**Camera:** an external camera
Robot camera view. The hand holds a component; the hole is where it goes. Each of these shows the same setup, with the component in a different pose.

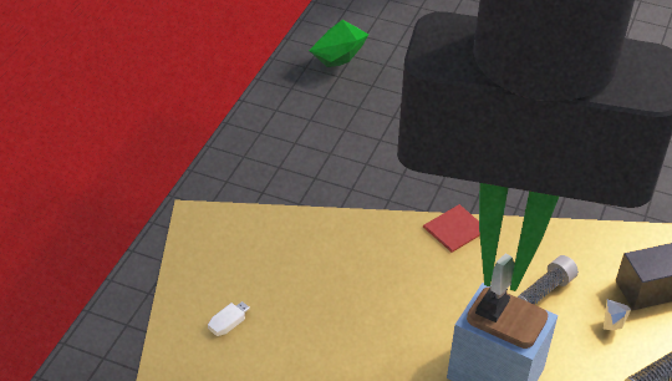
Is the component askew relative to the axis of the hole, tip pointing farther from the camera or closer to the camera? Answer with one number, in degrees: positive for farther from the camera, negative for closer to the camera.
-2

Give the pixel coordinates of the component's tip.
(500, 294)

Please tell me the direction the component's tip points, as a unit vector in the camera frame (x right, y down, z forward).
[0.03, 0.71, 0.70]

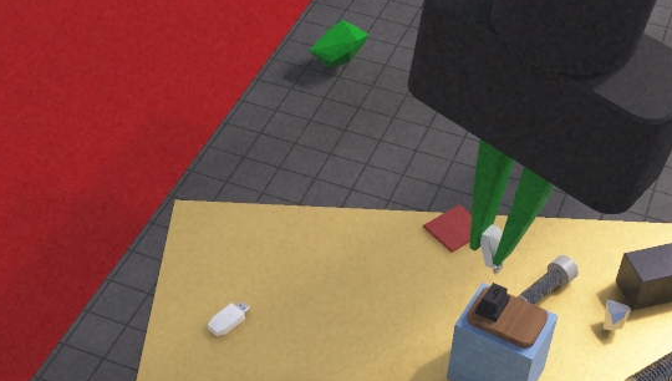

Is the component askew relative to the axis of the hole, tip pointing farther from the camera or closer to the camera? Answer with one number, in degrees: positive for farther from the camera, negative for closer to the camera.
-6

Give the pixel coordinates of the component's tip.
(498, 270)

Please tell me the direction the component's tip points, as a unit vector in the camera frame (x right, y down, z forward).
[0.26, 0.77, 0.59]

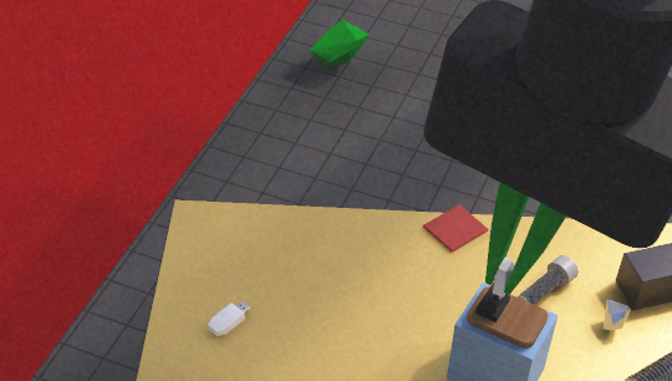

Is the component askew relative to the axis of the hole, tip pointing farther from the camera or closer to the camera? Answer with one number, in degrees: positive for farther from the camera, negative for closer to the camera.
+5

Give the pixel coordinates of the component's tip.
(501, 294)

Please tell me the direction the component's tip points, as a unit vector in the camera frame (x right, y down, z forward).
[0.04, 0.62, 0.79]

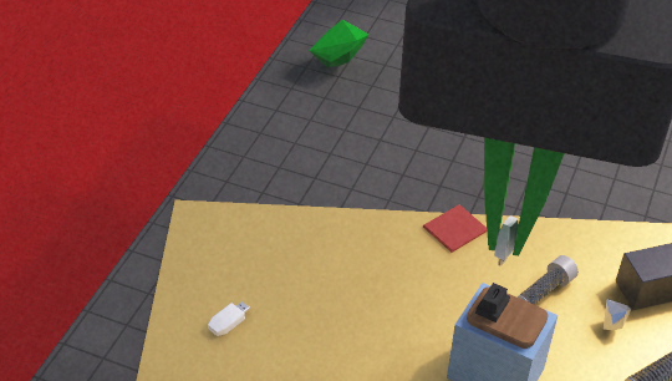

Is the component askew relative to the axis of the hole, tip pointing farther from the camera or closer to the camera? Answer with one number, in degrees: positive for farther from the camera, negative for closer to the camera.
-9

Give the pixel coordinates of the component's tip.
(502, 262)

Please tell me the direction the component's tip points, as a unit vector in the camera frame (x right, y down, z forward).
[-0.06, 0.78, 0.63]

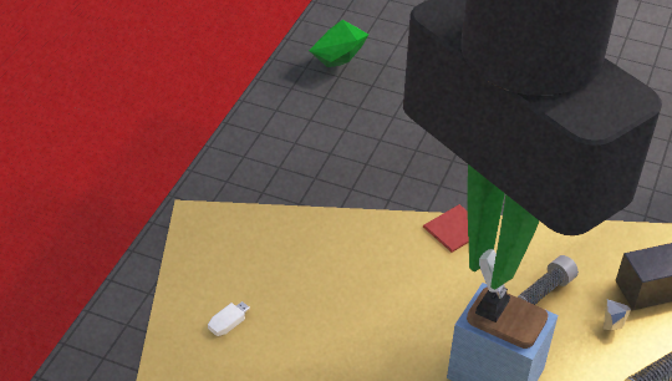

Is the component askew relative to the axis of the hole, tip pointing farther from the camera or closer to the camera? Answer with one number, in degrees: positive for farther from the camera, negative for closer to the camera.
-11

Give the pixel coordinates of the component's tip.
(502, 294)

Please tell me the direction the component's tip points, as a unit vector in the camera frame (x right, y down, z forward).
[0.38, 0.80, 0.46]

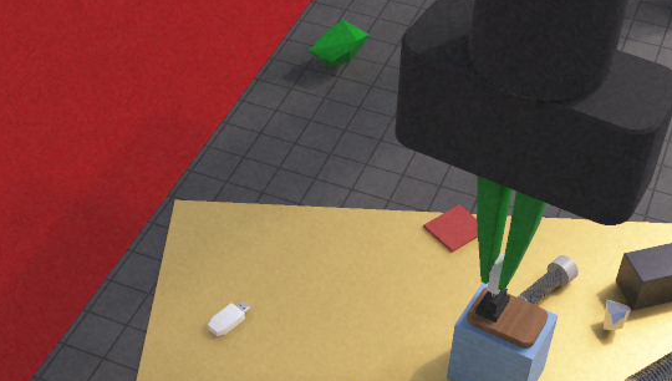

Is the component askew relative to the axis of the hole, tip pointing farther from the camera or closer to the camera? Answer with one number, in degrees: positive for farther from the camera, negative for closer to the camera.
0

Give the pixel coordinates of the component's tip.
(495, 293)

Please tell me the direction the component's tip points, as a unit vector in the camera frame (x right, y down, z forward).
[-0.01, 0.68, 0.73]

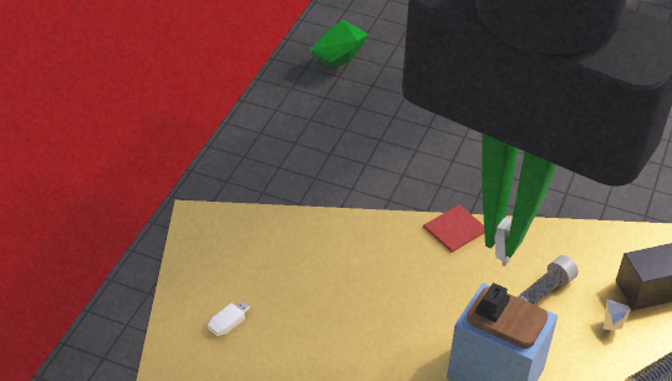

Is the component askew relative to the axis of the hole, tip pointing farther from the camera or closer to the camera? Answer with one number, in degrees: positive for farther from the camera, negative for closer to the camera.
-4

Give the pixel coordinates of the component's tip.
(506, 262)

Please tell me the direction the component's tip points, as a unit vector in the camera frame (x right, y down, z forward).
[0.14, 0.75, 0.65]

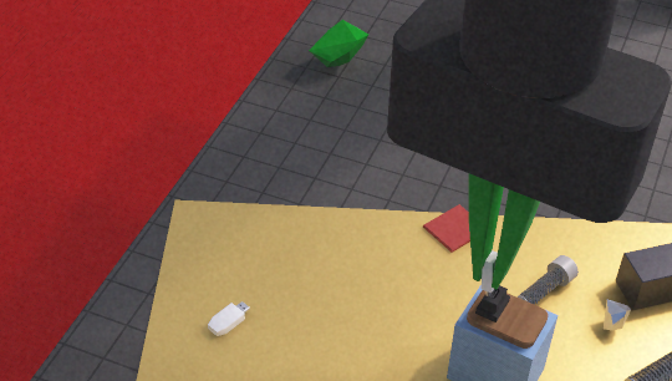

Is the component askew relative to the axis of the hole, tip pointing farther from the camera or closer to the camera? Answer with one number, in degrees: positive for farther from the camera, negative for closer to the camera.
-1

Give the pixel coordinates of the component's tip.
(490, 292)

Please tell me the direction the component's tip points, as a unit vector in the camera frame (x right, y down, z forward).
[0.05, 0.70, 0.71]
